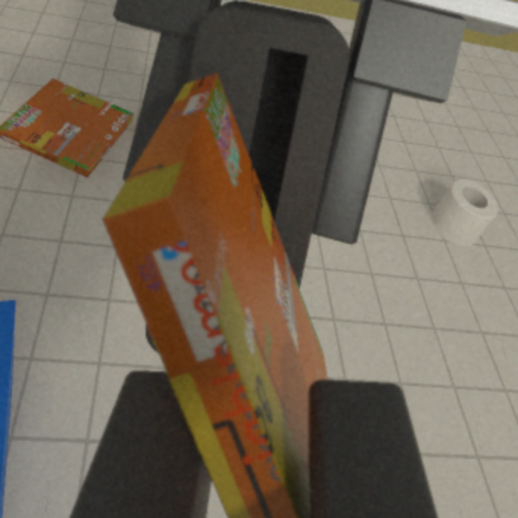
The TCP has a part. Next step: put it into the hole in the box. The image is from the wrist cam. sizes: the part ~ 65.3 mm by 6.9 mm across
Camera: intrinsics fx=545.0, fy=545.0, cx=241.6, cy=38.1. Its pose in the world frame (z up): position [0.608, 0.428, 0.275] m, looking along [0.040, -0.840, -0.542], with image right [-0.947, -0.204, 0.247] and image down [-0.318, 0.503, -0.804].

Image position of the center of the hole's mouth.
[259, 200]
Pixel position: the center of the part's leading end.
[256, 221]
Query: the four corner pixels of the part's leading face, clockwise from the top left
[185, 83], [217, 72], [323, 351], [293, 360]
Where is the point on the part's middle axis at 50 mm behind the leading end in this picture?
[255, 415]
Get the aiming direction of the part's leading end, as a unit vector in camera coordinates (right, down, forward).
[0.03, -0.13, 0.99]
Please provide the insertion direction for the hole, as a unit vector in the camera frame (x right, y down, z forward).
[0.08, -0.12, 0.99]
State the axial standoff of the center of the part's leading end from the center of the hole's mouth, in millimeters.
4.3 mm
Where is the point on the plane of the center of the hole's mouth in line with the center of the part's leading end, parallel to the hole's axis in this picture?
[257, 212]
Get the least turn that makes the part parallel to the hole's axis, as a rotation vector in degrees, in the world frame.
[0, 1, -3]
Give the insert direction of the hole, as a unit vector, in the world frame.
[0.00, -0.91, -0.42]
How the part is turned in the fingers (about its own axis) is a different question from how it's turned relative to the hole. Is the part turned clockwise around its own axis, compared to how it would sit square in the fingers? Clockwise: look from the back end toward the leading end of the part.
no
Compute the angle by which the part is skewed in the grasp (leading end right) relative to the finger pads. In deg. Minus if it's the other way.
-3
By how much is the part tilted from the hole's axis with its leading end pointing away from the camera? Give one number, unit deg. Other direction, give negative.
0
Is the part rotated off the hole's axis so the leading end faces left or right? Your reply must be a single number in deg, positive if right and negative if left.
-3
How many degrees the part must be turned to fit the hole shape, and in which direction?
31° clockwise
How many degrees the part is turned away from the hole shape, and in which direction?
31° counterclockwise
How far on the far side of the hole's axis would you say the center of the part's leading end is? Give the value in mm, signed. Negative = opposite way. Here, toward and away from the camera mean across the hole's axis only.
2.8
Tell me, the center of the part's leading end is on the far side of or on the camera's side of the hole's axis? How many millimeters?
far side, 2.8 mm
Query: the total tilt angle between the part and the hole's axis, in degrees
3 degrees
